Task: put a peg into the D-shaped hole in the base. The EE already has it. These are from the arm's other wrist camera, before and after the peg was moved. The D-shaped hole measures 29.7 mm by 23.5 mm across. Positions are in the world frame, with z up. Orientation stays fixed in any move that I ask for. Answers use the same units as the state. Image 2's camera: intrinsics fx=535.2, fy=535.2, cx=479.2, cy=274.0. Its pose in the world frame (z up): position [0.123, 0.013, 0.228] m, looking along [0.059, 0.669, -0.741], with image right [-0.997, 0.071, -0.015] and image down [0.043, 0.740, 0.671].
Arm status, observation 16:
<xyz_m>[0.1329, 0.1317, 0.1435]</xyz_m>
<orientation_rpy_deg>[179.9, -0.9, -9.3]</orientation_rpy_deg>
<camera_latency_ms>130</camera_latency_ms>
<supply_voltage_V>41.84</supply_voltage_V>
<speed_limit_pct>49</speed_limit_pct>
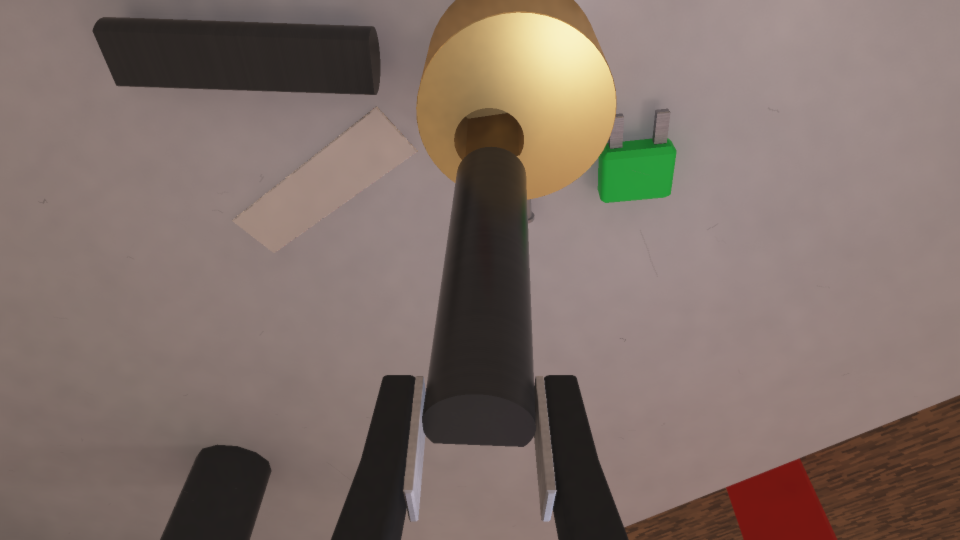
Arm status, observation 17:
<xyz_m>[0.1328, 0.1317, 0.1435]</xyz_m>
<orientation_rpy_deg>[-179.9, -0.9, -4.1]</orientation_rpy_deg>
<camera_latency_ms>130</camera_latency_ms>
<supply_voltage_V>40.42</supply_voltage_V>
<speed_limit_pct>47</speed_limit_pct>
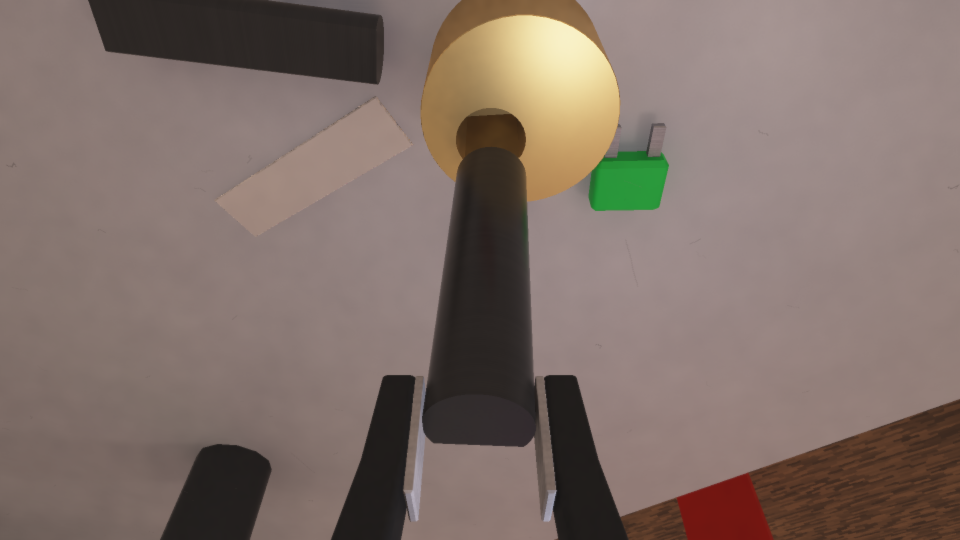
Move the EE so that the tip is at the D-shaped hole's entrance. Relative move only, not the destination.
[-0.0003, -0.0081, -0.0161]
